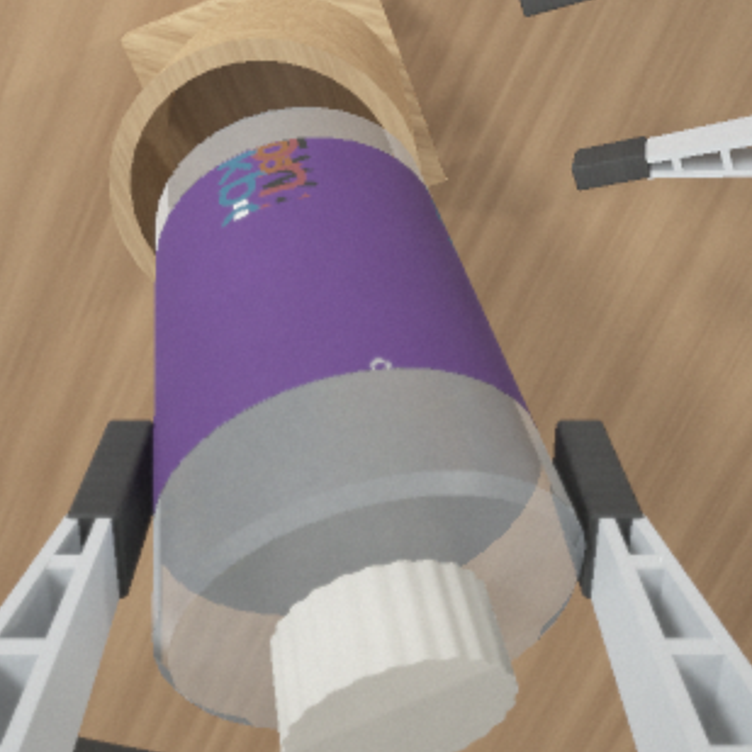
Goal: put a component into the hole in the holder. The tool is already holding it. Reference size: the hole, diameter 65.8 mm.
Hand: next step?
Tilt the component's rear end 14.5 degrees to the left and 12.2 degrees toward the viewer, pivoting on its leading end. Move the component 7.8 mm to the left. Then push it straight in.
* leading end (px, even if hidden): [293, 217]
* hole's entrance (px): [265, 192]
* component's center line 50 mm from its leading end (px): [330, 390]
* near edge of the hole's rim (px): [293, 64]
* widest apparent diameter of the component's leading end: 252 px
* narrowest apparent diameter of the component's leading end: 194 px
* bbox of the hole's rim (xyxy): [130, 60, 400, 311]
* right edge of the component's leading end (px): [410, 223]
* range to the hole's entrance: 20.0 cm
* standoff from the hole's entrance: 9.6 mm
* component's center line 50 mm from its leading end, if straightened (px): [272, 336]
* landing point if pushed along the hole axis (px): [296, 201]
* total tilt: 18.9 degrees
